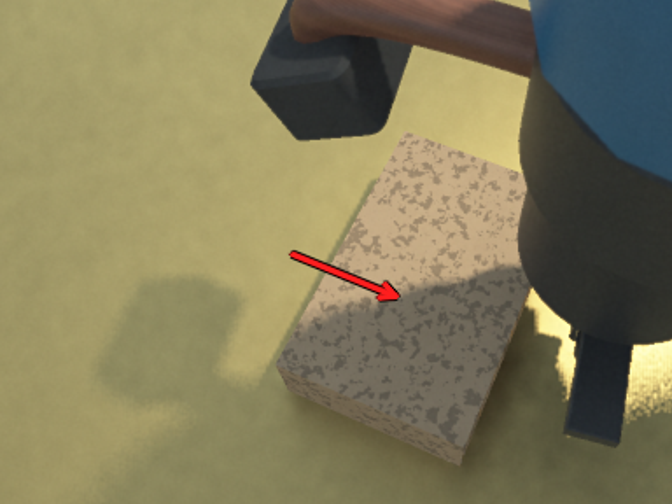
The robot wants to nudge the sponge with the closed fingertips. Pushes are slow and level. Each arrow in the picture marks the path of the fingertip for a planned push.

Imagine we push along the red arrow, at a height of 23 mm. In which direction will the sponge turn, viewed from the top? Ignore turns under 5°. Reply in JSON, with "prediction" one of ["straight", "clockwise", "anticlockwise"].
{"prediction": "anticlockwise"}

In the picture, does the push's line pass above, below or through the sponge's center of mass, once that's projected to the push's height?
Below it

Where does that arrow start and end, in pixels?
From (292, 254) to (395, 296)
